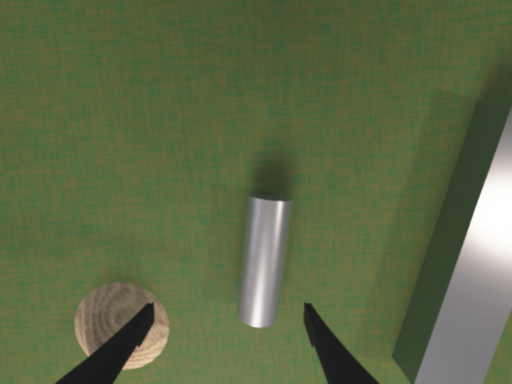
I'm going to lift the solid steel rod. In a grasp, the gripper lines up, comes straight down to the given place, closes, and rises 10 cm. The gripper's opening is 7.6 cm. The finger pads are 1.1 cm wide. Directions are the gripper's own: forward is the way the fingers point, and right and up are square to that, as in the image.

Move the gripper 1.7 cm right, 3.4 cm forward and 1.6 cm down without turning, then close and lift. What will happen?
It slips out of the fingers as they lift.
